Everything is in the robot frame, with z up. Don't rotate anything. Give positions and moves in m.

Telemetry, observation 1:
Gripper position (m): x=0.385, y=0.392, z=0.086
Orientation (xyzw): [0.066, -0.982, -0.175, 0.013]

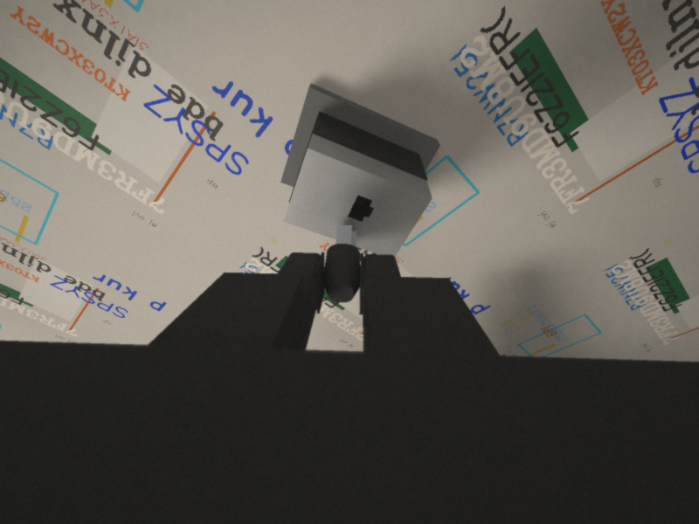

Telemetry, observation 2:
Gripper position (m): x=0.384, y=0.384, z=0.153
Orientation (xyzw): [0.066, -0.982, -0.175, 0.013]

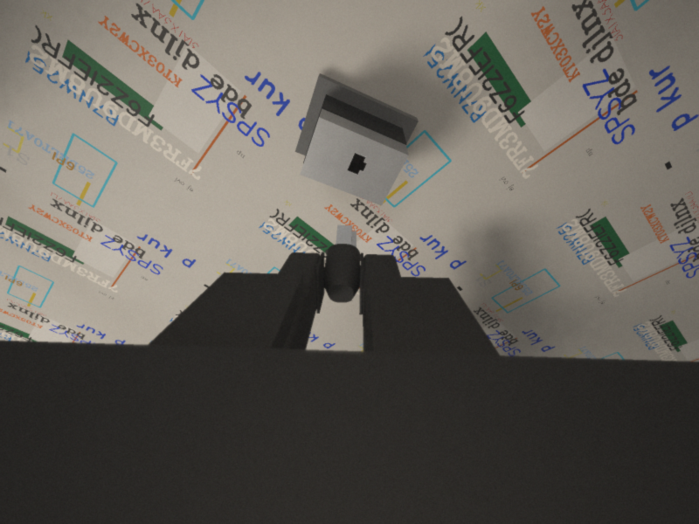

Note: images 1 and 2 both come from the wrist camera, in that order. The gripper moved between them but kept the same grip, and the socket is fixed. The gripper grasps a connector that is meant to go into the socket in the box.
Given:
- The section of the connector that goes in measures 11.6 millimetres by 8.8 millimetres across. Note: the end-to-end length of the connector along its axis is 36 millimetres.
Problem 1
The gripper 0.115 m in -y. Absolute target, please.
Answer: x=0.384, y=0.269, z=0.153
